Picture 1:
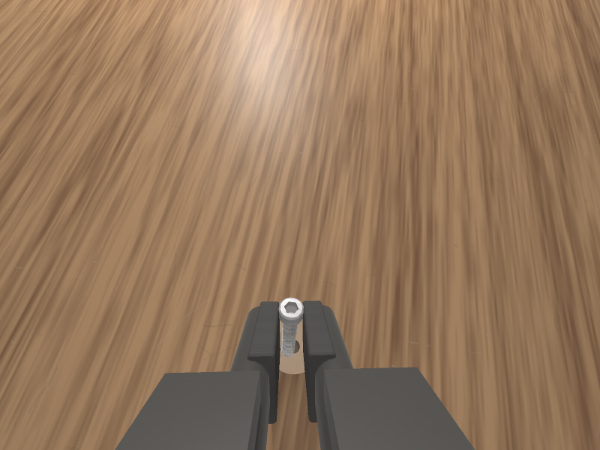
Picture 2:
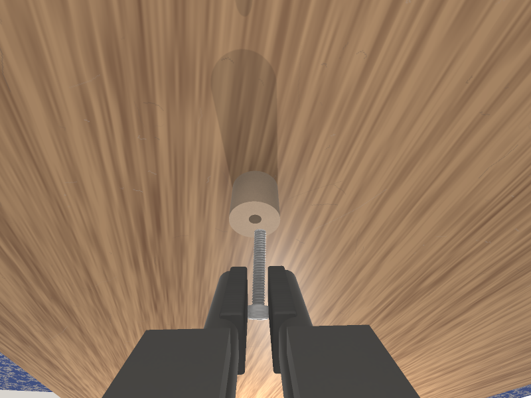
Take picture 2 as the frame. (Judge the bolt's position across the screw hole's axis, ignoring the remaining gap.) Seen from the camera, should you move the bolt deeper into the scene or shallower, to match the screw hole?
Deeper
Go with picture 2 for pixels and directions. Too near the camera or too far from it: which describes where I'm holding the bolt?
Too near the camera.
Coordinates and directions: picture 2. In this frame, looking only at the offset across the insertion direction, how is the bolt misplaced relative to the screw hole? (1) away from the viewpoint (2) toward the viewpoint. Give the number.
2
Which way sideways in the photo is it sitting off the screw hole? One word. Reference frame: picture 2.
right
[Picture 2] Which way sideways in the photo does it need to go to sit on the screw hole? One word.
left
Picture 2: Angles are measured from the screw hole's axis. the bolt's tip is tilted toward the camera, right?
yes
